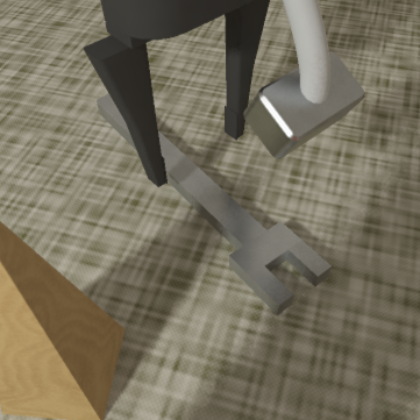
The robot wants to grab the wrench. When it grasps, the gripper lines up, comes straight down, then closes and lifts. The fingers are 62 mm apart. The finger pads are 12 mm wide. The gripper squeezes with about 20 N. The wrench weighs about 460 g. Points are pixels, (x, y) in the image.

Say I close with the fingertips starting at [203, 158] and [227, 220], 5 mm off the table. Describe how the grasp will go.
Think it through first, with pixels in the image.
Way in: a finger hits the wrench at [218, 216].
Answer: A finger hits the wrench on the way in.
